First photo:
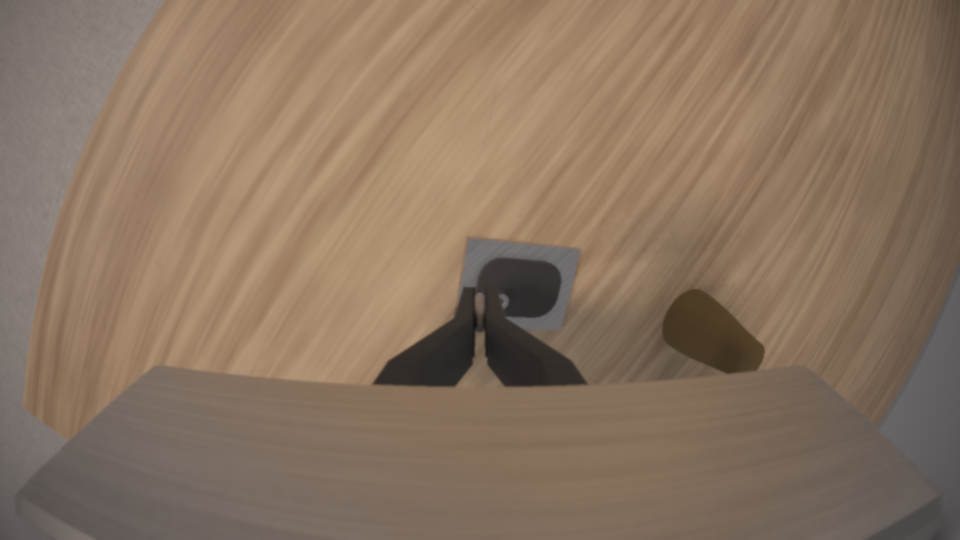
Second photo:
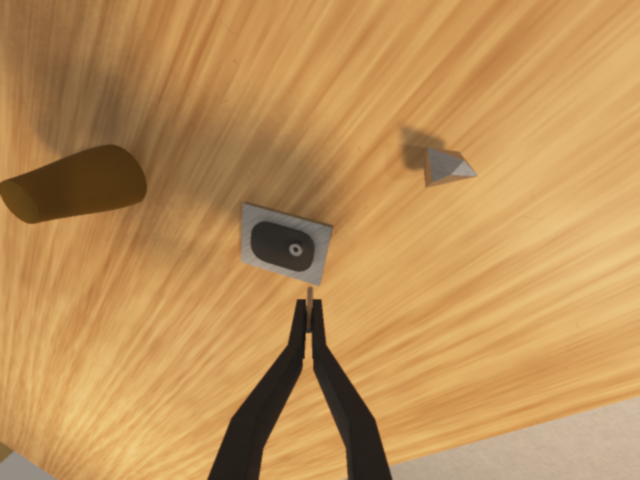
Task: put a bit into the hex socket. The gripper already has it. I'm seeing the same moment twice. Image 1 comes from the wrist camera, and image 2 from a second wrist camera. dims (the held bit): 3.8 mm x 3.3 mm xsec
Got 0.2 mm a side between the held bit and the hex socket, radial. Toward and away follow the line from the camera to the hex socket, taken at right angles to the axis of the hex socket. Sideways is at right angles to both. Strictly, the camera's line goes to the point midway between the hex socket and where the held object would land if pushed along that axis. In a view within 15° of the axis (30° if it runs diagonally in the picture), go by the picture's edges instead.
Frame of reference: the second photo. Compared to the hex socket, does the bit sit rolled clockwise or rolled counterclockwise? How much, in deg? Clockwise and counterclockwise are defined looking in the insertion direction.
Unclear from this view: somewhere between 15° clockwise and 20° counterclockwise. I'd look again from closer, or from another side.
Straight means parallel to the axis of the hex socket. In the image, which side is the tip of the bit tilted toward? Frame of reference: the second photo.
Left
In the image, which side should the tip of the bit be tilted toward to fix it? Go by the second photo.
Right
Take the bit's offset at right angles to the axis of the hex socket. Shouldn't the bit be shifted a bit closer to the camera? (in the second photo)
Yes
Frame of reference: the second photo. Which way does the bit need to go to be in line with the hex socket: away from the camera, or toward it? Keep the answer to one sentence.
It needs to go toward the camera.
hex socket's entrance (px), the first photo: (500, 302)
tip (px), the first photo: (480, 296)
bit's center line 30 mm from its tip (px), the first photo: (480, 325)
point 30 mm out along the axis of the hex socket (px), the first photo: (521, 329)
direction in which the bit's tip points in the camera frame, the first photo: [0.00, -0.30, 0.95]
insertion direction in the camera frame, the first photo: [-0.27, -0.33, 0.91]
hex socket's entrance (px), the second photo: (295, 250)
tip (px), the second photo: (310, 288)
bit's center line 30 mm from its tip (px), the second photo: (308, 327)
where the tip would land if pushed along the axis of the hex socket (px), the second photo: (319, 270)
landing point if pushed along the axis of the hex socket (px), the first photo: (469, 280)
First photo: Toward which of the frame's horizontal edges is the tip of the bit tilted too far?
Toward the bottom edge
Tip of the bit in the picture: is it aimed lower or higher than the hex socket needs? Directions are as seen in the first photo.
lower
